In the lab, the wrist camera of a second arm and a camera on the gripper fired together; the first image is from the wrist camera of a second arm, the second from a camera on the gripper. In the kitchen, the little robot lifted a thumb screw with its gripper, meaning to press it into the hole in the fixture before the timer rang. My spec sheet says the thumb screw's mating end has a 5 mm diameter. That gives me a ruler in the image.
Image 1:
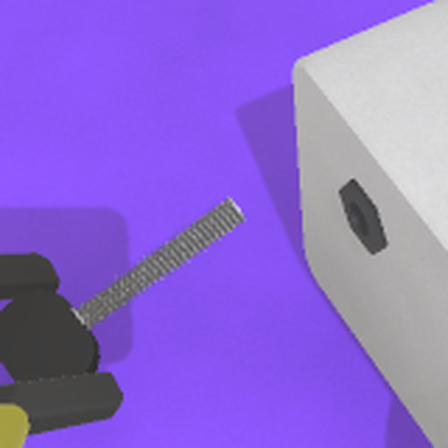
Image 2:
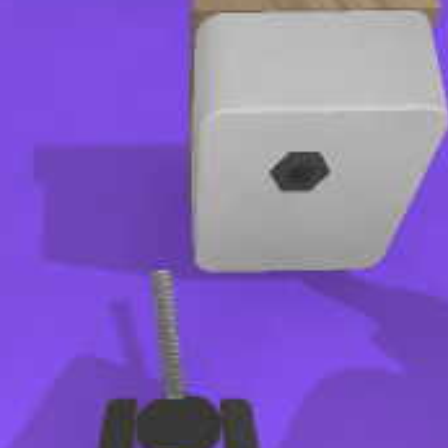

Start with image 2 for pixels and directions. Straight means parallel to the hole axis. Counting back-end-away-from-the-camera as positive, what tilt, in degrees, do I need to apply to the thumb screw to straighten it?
-12 degrees
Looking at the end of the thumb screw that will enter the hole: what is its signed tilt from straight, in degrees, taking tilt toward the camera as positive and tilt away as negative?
12°
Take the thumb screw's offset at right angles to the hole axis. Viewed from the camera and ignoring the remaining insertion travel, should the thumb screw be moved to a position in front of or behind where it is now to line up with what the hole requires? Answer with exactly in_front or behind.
in_front
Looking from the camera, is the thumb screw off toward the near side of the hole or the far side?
Far side
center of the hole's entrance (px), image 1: (359,219)
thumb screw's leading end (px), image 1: (237,208)
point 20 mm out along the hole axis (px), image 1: (231,280)
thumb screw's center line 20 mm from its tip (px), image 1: (134,282)
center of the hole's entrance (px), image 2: (300,175)
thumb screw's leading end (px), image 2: (161,274)
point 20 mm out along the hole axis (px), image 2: (309,259)
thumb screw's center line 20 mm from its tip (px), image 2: (170,356)
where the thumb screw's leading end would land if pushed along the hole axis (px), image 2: (160,252)
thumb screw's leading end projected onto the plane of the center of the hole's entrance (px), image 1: (270,193)
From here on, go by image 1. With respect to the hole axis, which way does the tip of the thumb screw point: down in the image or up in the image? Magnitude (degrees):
11 deg up
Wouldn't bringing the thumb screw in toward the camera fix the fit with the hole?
Yes
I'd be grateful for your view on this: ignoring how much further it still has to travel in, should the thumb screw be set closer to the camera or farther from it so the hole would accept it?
closer
